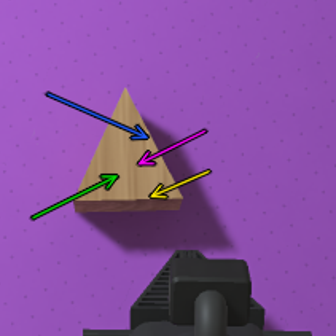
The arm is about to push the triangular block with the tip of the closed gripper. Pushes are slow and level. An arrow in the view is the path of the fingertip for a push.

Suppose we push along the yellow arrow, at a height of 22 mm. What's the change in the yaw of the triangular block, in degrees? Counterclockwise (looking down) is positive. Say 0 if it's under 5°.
-38
